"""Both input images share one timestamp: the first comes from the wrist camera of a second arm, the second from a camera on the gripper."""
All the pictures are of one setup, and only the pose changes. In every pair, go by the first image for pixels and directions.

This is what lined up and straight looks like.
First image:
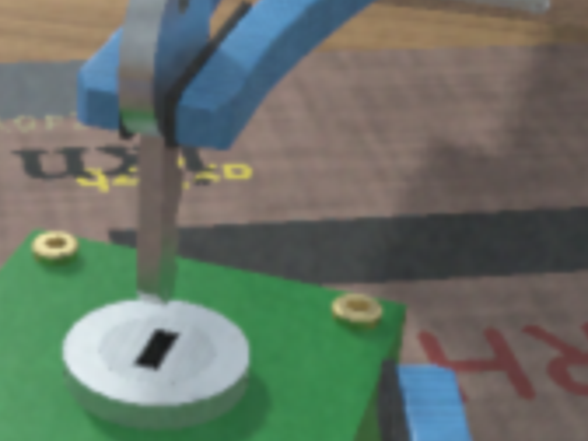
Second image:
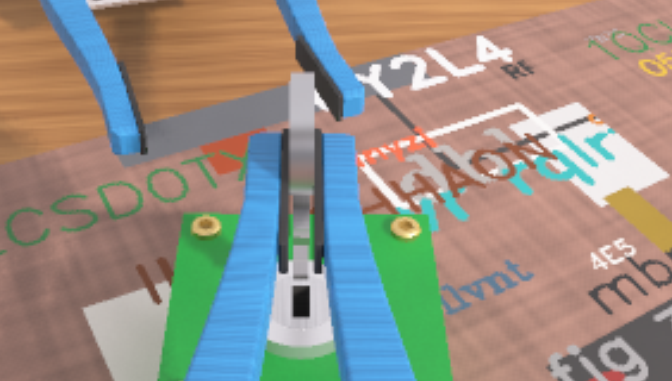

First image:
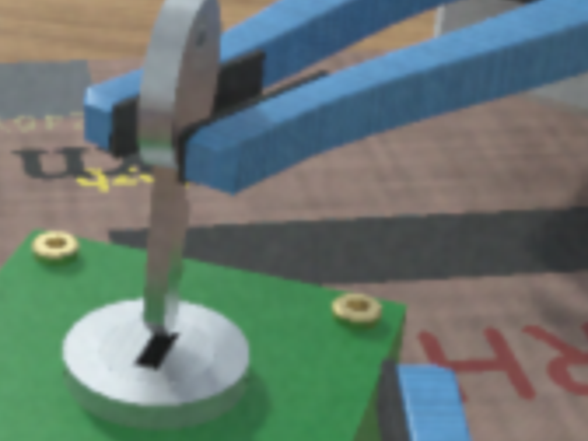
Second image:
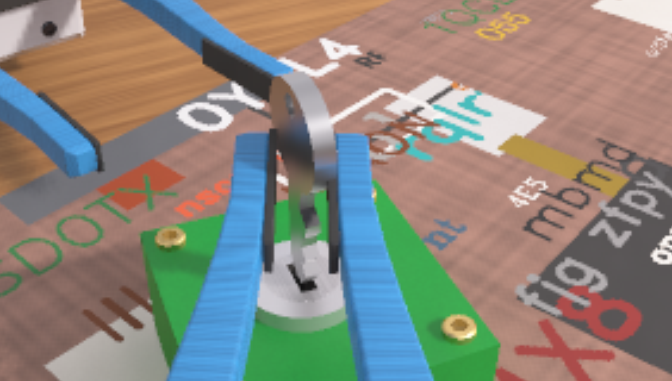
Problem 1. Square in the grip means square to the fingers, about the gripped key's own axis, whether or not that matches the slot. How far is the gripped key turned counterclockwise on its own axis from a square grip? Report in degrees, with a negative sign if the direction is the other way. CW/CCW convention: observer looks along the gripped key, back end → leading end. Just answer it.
22

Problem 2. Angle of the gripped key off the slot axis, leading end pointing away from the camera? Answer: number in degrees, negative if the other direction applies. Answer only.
-3

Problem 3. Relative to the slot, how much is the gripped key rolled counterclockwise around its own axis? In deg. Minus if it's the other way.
2

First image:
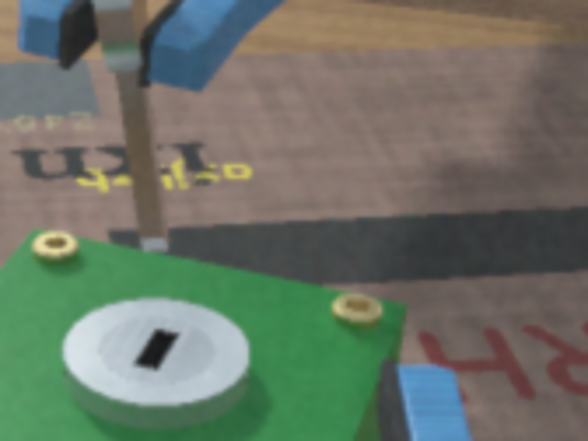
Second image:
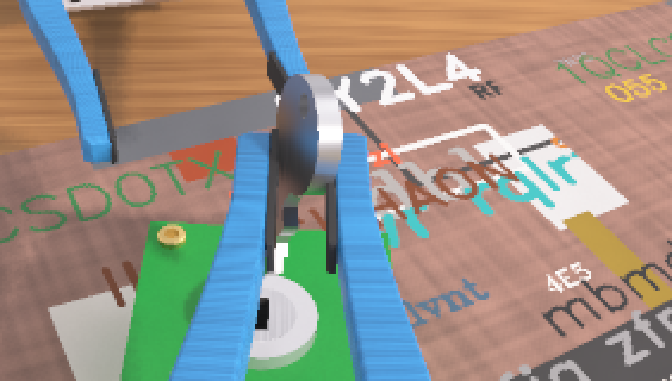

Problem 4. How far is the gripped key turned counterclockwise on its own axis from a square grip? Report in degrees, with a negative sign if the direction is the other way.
17

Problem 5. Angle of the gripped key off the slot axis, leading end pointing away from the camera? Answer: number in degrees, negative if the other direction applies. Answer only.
-3

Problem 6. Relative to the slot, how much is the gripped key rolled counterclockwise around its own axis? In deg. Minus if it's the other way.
17

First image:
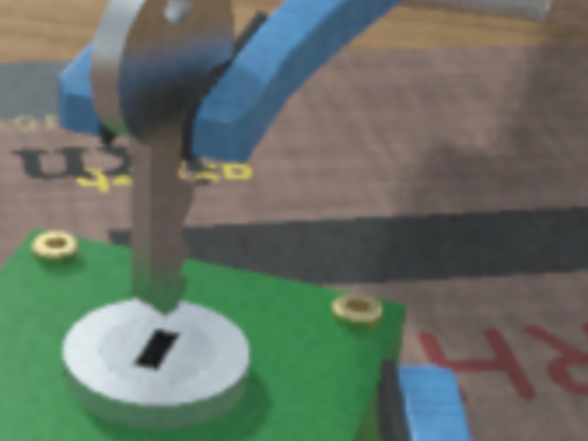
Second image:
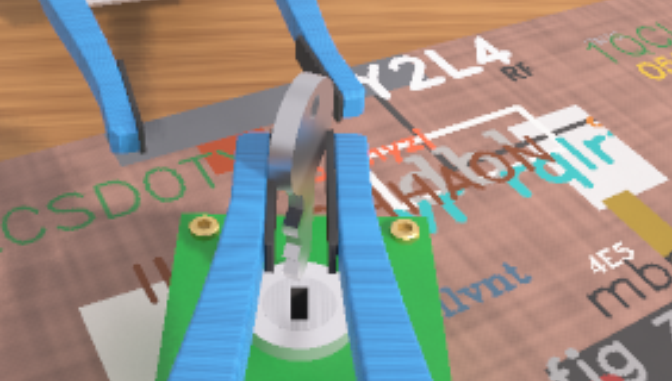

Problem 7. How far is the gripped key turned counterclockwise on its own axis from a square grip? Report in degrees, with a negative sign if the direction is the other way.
-21

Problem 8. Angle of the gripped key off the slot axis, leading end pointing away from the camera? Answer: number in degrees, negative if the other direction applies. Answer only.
0

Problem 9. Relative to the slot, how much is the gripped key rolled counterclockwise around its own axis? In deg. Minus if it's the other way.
-21

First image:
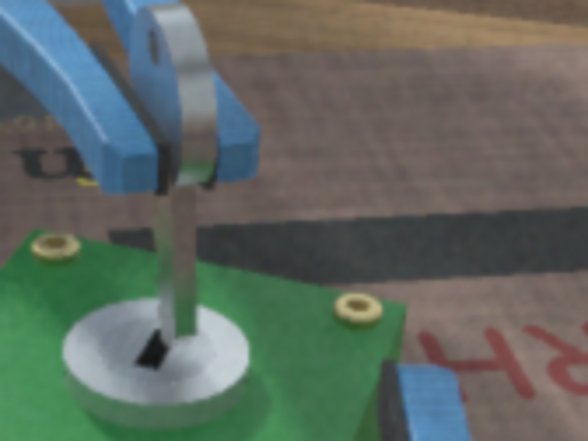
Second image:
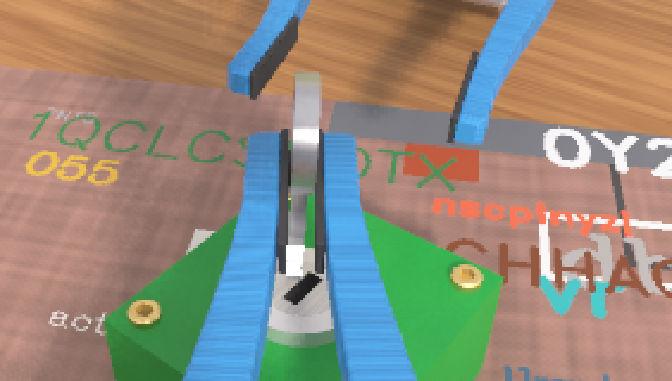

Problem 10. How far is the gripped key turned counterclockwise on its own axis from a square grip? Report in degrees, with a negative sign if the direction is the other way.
0

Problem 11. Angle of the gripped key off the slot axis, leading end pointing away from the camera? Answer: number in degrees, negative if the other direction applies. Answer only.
1

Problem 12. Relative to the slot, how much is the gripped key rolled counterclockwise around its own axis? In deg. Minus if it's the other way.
37

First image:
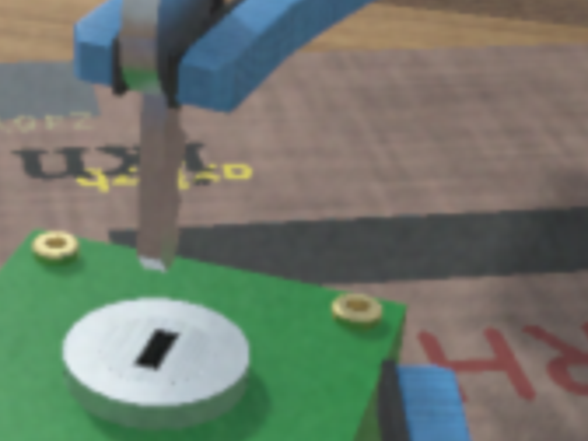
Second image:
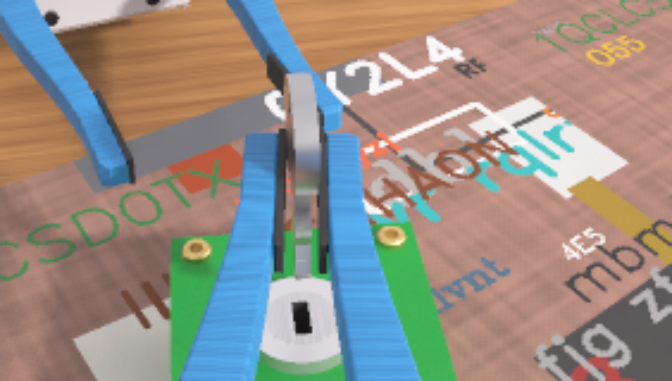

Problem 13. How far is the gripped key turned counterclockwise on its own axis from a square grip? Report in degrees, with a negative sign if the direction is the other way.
6

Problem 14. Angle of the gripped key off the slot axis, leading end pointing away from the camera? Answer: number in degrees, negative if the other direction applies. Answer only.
0

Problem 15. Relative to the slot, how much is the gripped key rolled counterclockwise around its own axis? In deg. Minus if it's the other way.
0
